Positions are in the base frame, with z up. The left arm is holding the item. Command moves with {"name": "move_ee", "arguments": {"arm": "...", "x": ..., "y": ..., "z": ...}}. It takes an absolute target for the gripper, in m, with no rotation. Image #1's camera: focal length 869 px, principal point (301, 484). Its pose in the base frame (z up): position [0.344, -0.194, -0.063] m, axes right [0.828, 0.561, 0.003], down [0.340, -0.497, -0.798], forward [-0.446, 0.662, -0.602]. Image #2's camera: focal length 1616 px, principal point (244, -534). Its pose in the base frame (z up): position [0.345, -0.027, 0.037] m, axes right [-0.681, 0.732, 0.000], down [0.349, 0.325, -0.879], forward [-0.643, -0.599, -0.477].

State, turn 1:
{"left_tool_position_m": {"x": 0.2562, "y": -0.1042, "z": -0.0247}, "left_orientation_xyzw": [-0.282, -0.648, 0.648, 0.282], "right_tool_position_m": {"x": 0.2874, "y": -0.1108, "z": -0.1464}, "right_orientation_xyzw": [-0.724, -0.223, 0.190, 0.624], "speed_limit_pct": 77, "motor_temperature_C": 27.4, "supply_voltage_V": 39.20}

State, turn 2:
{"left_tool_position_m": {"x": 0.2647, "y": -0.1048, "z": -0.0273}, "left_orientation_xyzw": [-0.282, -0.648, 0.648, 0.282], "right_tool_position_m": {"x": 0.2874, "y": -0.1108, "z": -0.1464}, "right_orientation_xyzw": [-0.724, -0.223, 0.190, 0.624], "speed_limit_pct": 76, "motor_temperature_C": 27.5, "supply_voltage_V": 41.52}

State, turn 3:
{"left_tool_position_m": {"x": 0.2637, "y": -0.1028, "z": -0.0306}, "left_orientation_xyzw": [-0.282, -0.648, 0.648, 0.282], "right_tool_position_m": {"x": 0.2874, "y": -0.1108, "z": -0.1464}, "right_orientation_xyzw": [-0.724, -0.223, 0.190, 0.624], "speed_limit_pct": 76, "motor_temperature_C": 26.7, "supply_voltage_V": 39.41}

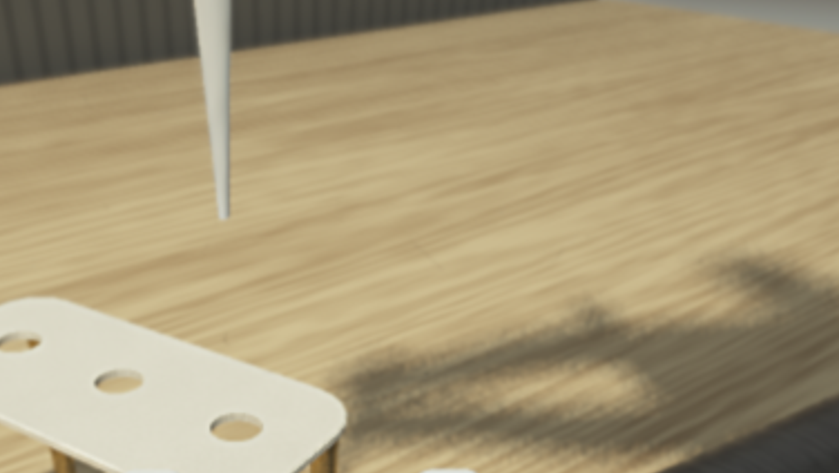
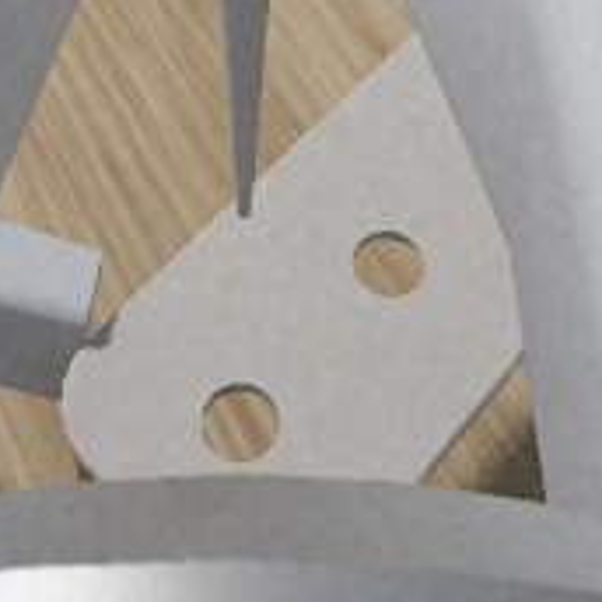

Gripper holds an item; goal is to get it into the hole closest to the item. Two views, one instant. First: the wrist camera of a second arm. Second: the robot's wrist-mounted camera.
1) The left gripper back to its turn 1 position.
{"name": "move_ee", "arguments": {"arm": "left", "x": 0.2562, "y": -0.1042, "z": -0.0247}}
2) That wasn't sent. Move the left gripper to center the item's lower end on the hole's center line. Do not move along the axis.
{"name": "move_ee", "arguments": {"arm": "left", "x": 0.2642, "y": -0.1029, "z": -0.0306}}
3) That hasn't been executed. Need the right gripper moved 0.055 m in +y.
{"name": "move_ee", "arguments": {"arm": "right", "x": 0.2874, "y": -0.0558, "z": -0.1464}}
